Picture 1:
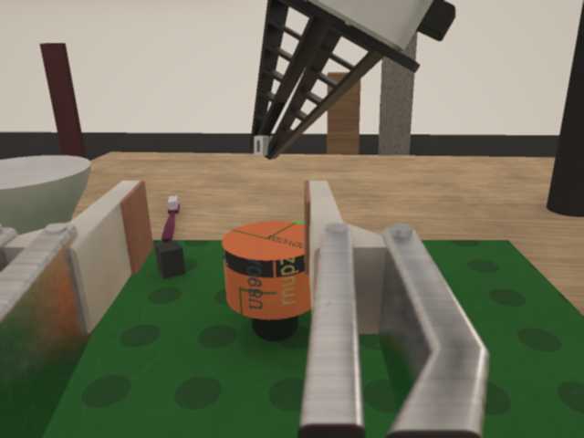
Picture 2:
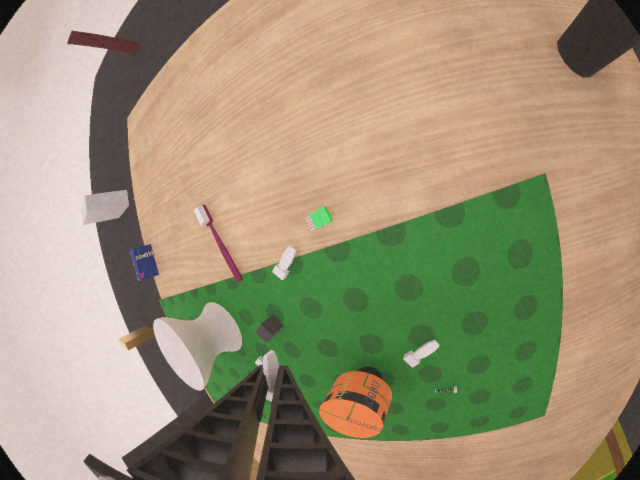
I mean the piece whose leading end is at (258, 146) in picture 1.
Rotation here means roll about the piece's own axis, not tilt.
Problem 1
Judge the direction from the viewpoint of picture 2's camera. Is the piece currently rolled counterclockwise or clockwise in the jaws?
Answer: Clockwise
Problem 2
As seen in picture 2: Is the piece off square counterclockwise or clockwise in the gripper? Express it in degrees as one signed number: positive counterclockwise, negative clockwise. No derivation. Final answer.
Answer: -28
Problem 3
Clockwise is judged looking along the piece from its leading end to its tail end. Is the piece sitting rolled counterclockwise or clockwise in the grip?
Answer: Counterclockwise
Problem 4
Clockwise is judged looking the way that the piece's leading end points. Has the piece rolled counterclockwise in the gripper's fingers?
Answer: No
